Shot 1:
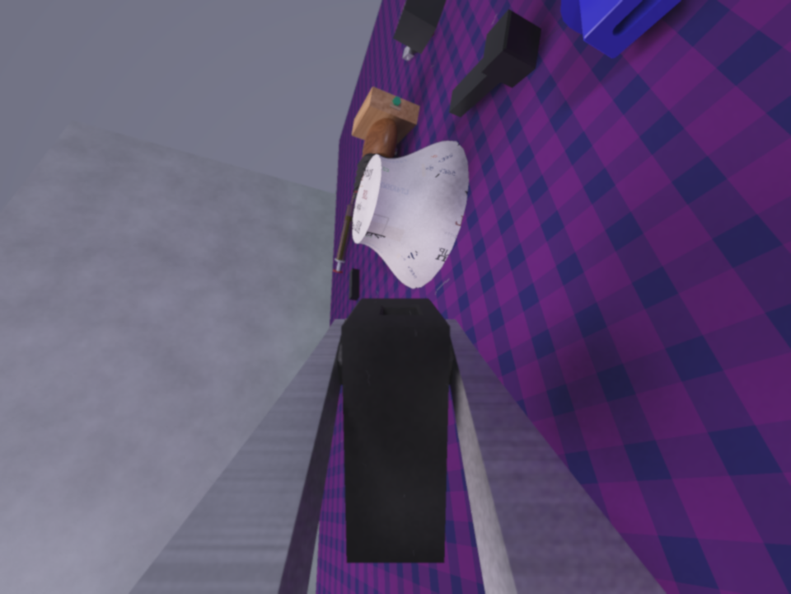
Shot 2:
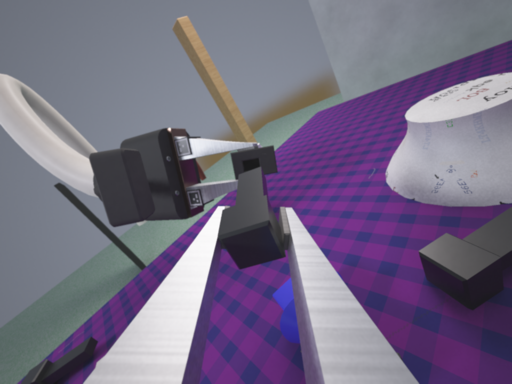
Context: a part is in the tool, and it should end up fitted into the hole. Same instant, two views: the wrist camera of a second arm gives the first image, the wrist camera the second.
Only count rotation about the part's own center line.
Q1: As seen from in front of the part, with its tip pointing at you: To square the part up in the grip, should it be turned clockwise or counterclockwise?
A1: Counterclockwise
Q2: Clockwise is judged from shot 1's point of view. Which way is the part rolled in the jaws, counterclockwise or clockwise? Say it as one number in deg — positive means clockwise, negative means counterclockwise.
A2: 22
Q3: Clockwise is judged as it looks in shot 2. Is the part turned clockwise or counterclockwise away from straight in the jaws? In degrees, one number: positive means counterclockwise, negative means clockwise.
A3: 22
